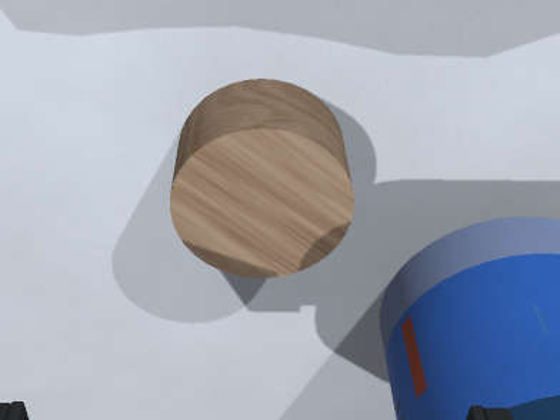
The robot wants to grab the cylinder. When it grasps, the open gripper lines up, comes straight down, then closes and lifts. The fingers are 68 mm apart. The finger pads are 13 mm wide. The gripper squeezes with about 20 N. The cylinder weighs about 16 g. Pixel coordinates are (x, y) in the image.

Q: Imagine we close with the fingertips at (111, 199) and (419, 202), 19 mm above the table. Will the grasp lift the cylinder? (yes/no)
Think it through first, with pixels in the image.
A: Way in: clear.
The fingers overlap it by 3 mm from their tips.
Width at the pads: 39 mm
Once gripped, the pads press on it head-on.
Weight: about 16 g
Center of mass: (261, 181), 0 mm horizontally from the middle of where it's gripped
The pads can hold that.
Answer: yes
